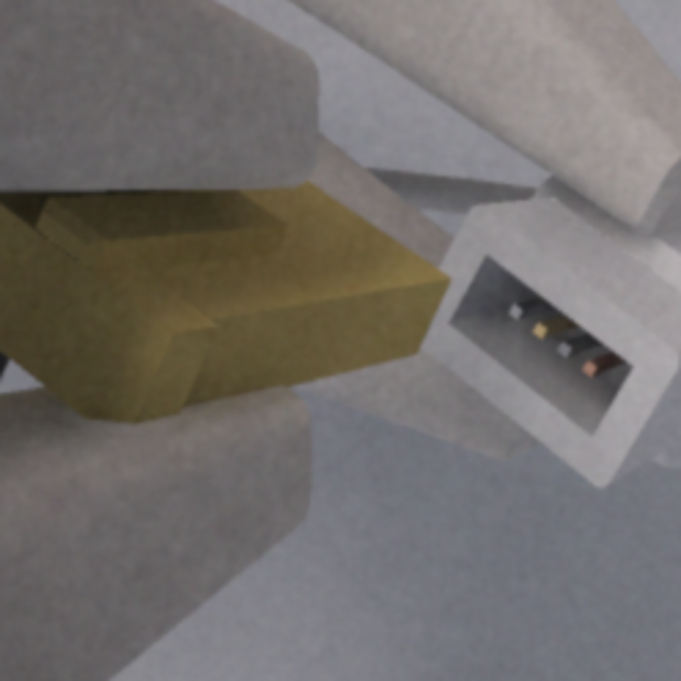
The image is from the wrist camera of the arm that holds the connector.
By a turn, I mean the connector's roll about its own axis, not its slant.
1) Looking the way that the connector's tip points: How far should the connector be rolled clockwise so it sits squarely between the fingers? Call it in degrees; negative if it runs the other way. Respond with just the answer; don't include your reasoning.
-28

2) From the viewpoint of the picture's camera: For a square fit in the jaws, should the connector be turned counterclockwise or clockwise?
counterclockwise
